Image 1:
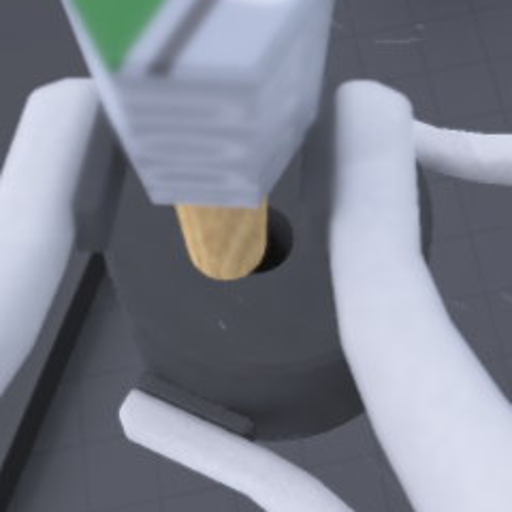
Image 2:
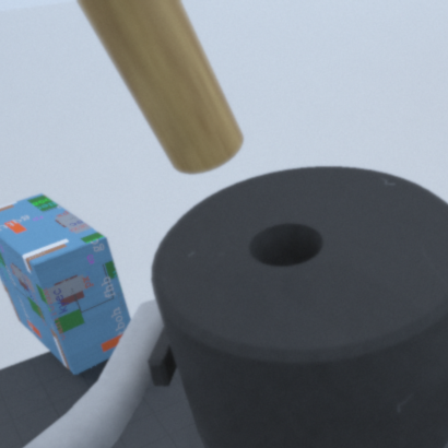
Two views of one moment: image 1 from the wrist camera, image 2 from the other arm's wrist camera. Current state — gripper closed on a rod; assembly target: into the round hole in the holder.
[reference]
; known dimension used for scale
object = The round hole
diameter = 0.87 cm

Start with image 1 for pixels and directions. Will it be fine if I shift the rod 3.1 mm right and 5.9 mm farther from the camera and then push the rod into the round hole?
No. Swing the rod's tail end 15° farther from the camera, pivoting on its tip. Then make that move, and slide it straight in.
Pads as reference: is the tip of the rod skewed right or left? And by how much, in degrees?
left, 4°
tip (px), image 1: [226, 241]
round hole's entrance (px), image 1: [255, 238]
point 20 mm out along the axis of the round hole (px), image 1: [244, 153]
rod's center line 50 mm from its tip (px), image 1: [209, 103]
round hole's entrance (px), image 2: [286, 244]
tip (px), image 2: [207, 148]
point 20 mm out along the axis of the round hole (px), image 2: [262, 76]
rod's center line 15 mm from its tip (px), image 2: [135, 10]
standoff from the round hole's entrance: 12.9 mm
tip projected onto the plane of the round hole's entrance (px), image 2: [228, 249]
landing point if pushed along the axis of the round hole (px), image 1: [235, 290]
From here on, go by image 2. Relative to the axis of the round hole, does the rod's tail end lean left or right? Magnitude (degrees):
left, 13°
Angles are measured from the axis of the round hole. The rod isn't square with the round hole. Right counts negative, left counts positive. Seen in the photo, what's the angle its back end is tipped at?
13°
